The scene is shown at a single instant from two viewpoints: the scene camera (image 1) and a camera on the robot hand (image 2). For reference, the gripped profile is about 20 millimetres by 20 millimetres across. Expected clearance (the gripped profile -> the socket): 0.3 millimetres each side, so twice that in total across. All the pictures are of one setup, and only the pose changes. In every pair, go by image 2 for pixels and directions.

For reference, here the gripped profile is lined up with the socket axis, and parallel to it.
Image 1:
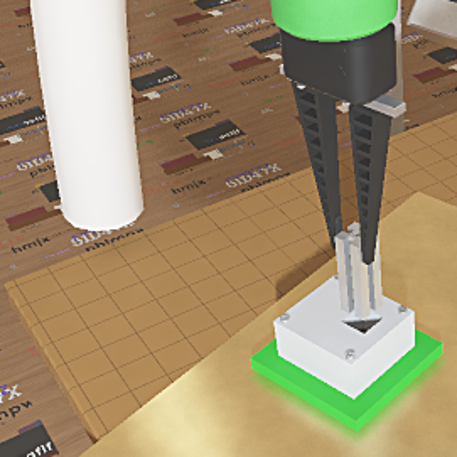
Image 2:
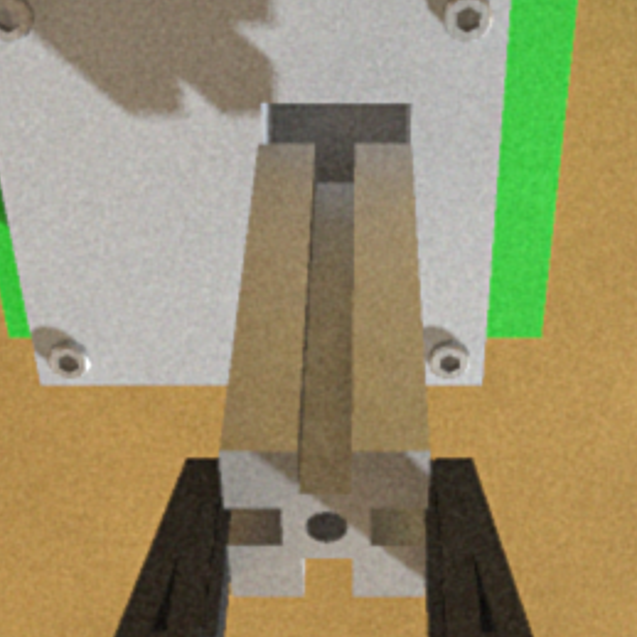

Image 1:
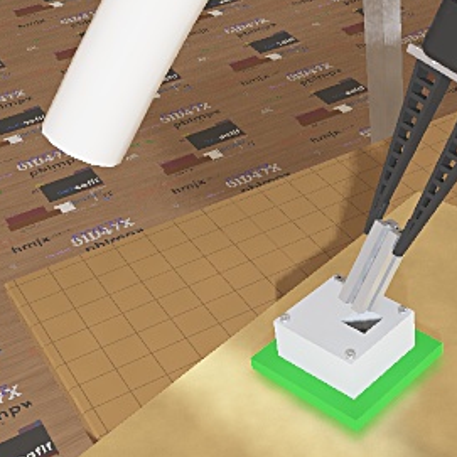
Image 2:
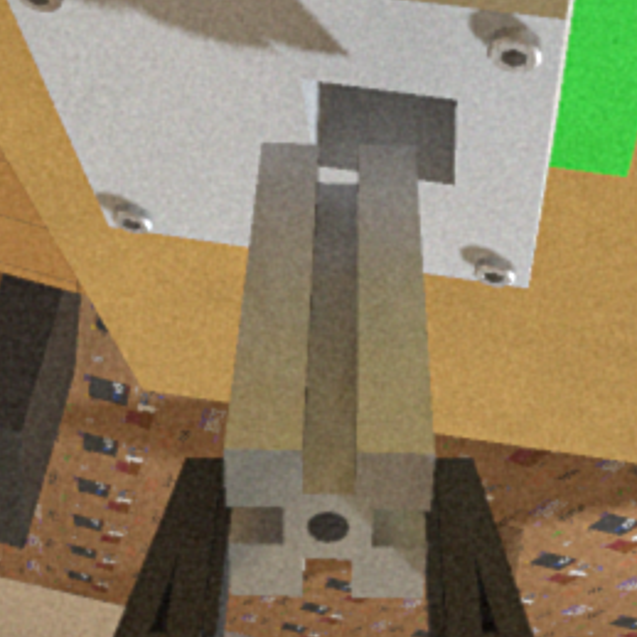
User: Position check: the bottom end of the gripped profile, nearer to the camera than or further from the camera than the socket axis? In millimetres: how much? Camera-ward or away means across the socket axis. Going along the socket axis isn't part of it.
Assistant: further, 1 mm
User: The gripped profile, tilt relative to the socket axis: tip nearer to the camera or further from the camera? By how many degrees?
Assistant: further, 31 deg
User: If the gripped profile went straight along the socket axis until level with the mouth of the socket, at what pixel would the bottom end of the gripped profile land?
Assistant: (354, 134)
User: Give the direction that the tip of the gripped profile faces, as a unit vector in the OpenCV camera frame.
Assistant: [0.00, -0.65, 0.76]

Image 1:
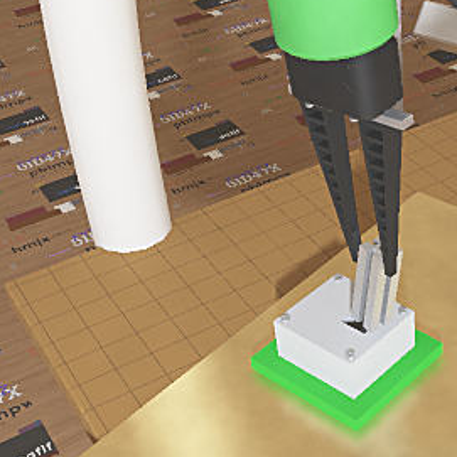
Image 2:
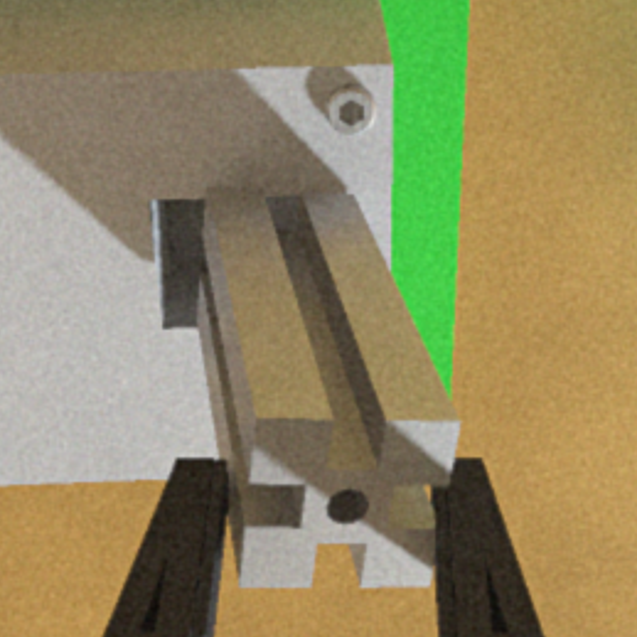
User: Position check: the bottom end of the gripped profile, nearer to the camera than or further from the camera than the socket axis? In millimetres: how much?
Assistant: nearer, 3 mm
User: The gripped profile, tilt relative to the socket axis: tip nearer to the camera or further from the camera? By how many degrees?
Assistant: further, 6 deg
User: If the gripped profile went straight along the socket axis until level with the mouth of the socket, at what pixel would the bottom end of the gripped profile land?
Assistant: (274, 249)
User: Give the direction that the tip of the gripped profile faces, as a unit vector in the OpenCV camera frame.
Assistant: [-0.17, -0.53, 0.83]

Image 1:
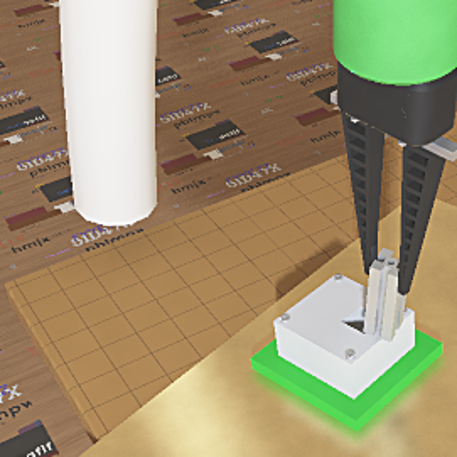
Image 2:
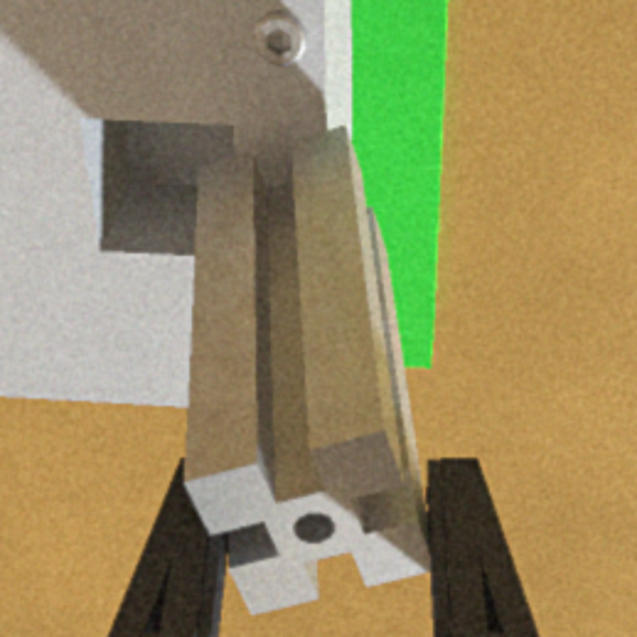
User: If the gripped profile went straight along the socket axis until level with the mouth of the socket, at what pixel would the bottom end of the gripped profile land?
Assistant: (298, 198)
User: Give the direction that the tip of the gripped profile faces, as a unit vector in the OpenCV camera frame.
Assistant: [-0.07, -0.66, 0.75]

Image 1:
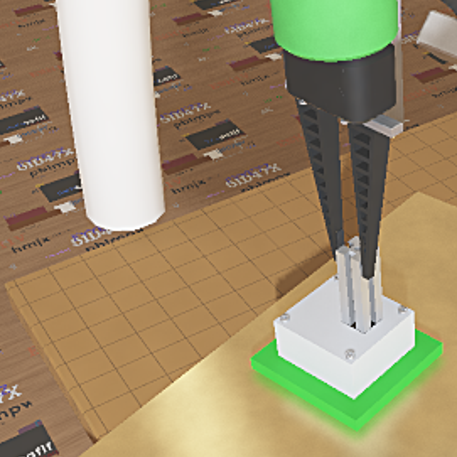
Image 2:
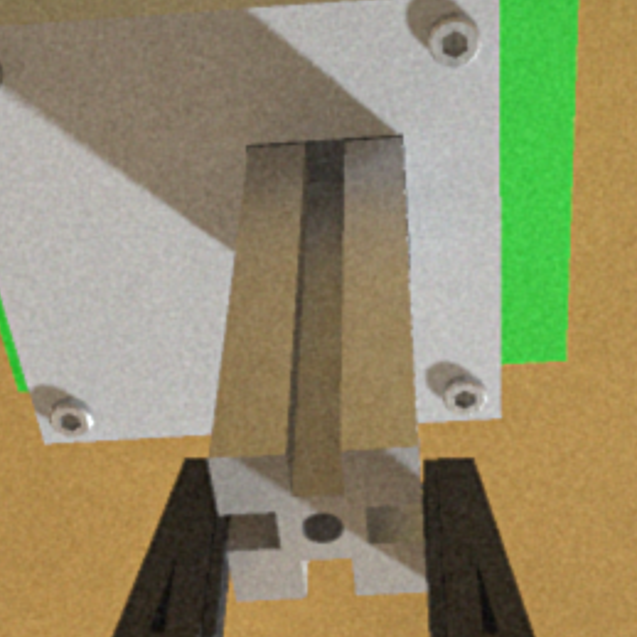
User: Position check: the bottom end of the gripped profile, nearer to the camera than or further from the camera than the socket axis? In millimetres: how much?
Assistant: 0 mm
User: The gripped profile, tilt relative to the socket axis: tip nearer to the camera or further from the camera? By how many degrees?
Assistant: 0 deg
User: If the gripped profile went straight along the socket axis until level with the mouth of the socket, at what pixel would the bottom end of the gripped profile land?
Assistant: (331, 209)
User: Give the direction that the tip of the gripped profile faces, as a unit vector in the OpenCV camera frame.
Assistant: [0.00, -0.66, 0.75]
